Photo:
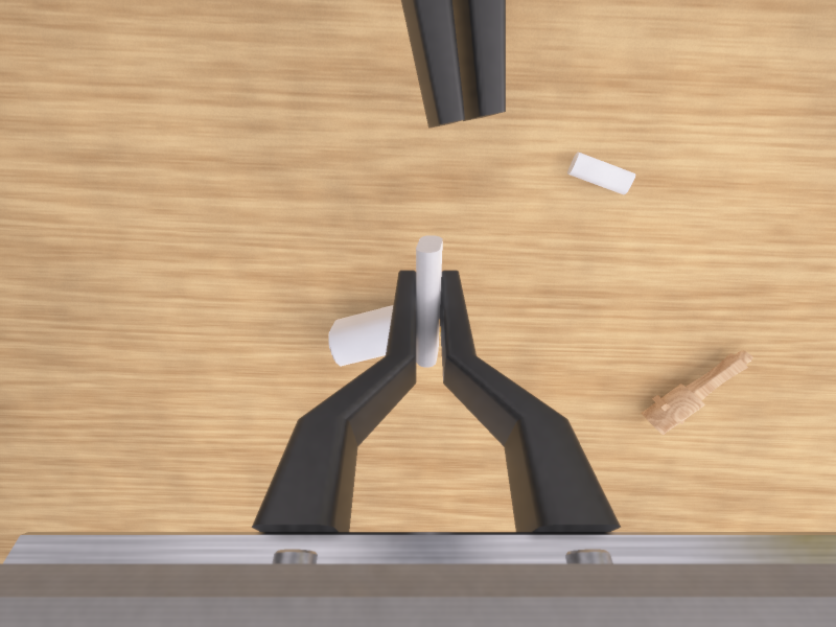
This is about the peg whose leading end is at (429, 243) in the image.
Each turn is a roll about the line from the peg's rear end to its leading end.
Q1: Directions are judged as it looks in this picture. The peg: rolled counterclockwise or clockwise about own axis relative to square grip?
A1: Clockwise
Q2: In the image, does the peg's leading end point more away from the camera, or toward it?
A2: Toward
